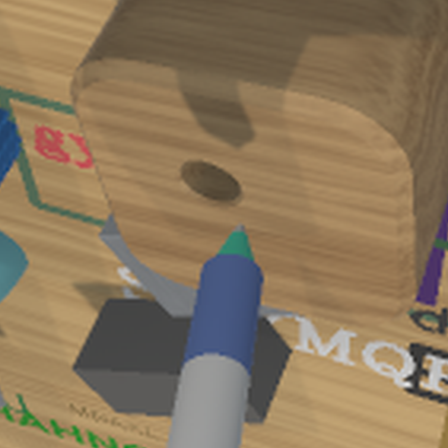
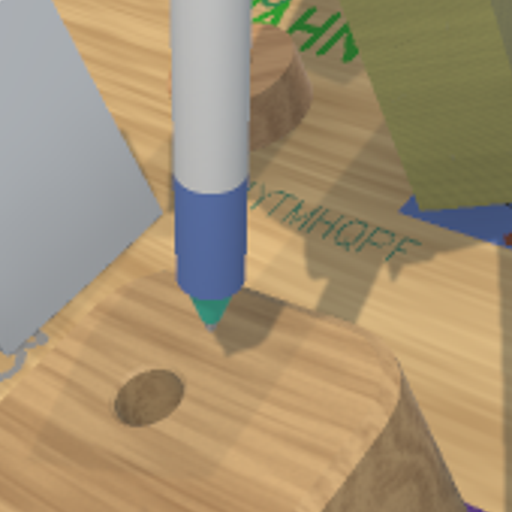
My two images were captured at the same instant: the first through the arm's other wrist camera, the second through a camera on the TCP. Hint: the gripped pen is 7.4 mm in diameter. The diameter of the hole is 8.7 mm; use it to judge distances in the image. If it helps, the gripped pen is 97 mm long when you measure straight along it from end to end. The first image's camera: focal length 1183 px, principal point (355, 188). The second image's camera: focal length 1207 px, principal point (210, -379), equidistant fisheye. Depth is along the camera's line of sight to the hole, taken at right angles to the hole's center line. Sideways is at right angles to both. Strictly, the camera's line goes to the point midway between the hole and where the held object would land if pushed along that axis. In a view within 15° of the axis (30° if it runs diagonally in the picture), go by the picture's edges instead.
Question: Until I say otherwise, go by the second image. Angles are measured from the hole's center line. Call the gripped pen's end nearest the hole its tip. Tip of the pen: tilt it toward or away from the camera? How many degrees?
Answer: Toward, 9°

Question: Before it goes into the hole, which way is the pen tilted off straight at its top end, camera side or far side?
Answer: Camera side

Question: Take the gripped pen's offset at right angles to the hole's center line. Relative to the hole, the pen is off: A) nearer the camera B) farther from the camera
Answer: A

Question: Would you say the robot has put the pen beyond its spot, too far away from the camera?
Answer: No

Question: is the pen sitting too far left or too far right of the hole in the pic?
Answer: too far right

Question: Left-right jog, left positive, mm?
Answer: 10 mm

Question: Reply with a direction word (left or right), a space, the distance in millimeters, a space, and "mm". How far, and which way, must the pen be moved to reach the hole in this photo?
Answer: left 10 mm

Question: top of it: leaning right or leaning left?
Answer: right

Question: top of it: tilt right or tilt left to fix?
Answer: left

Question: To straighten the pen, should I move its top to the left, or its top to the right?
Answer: Top to the left
